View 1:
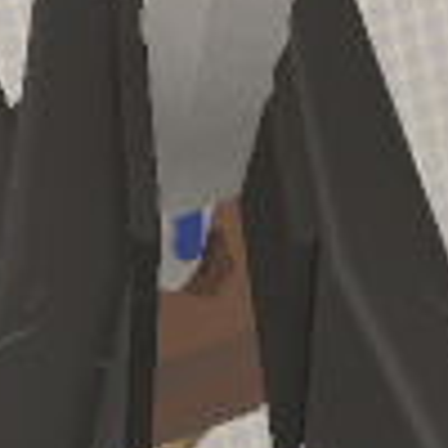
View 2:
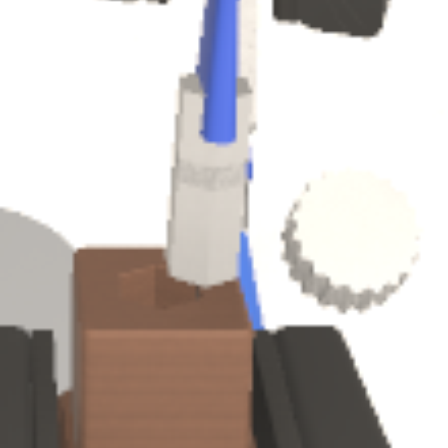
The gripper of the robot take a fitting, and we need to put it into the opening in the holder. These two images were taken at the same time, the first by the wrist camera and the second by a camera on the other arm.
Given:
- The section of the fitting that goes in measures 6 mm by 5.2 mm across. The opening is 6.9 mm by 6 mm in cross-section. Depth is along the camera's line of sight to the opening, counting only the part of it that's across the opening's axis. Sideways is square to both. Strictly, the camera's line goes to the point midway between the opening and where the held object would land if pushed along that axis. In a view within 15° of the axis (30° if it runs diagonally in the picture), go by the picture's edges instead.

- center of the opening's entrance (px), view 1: [198, 260]
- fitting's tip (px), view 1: [165, 259]
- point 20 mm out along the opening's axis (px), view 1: [229, 176]
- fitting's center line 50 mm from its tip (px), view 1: [213, 16]
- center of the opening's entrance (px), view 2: [159, 286]
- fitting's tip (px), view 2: [200, 269]
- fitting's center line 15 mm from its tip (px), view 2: [215, 86]
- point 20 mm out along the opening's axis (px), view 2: [164, 42]
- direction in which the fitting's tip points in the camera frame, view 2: [-0.05, 0.97, 0.23]
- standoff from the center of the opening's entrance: 2 mm
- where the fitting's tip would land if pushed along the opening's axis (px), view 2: [200, 289]
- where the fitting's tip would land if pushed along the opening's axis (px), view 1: [163, 265]

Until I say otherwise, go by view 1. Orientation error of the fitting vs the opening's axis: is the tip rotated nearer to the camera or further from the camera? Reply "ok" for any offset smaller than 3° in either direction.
ok

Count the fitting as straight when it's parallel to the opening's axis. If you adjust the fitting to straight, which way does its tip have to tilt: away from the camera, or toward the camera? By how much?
Toward the camera, 1.6 degrees

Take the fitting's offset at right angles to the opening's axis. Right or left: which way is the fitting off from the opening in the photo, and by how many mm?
Left, 3 mm

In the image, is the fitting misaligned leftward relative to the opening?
Yes

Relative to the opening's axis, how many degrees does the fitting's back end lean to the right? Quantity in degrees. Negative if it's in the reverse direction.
-2.2

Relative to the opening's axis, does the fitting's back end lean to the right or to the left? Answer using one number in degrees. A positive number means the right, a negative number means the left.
-2.2

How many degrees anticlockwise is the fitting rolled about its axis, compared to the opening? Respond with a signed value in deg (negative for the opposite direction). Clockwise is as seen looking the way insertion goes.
1.2

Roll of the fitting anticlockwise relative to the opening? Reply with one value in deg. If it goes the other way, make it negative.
1.2

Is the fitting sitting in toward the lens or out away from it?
in

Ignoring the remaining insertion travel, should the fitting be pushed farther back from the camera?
Yes.
